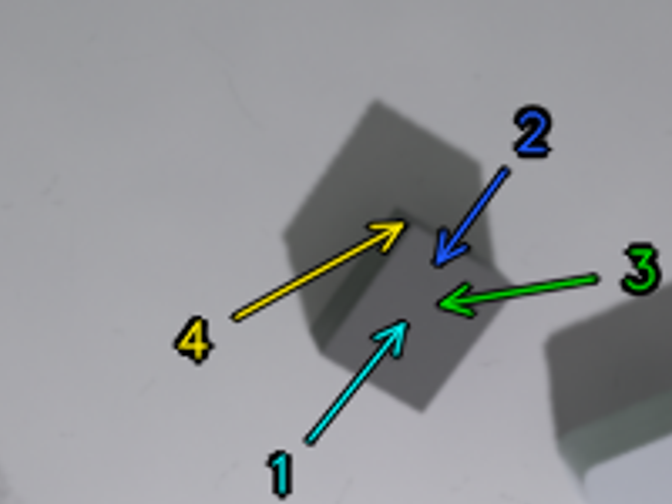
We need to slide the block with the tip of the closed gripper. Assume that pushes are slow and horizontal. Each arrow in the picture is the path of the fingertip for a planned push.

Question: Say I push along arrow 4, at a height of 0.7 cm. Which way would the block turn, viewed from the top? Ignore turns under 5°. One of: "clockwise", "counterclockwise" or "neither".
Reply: clockwise
